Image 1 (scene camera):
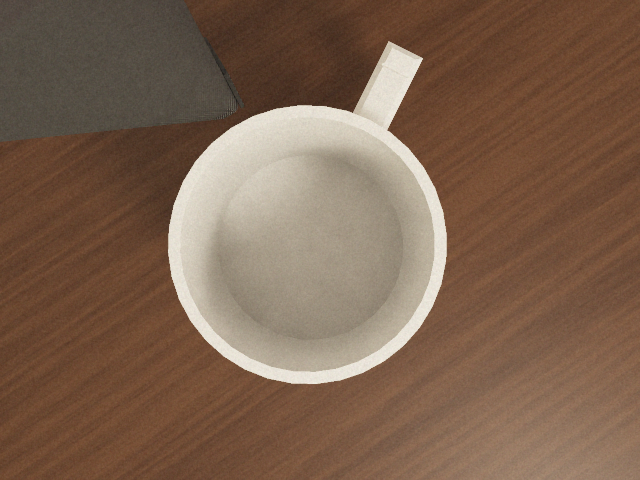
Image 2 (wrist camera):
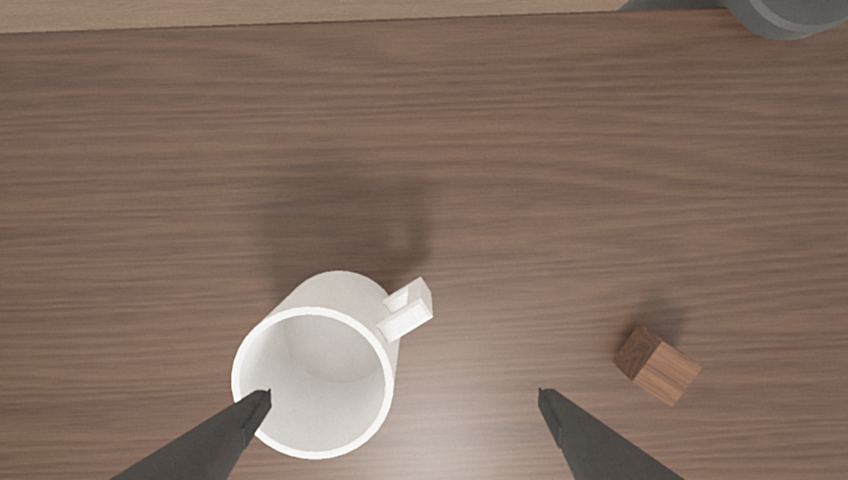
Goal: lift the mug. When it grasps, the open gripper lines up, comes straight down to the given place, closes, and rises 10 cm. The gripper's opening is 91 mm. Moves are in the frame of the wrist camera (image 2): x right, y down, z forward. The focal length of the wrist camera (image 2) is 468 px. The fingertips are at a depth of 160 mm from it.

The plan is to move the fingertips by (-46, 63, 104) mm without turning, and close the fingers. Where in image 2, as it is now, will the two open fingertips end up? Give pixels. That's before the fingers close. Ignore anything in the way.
(249, 447) and (410, 447)

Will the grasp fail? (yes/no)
yes
